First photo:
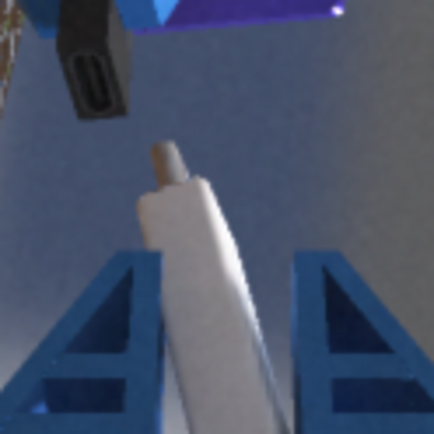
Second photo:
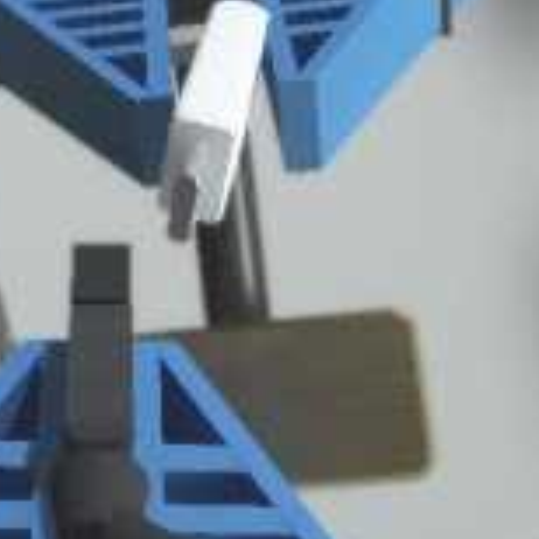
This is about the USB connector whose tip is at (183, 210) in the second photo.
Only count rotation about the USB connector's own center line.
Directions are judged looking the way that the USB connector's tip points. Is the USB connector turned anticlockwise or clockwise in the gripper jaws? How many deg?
Anticlockwise, 15 degrees
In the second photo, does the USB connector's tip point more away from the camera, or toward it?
Toward
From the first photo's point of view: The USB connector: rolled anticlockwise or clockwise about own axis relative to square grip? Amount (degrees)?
Anticlockwise, 15 degrees
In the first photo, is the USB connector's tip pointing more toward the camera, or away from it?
Away
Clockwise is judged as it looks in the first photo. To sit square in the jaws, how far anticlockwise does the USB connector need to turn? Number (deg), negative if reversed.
-15
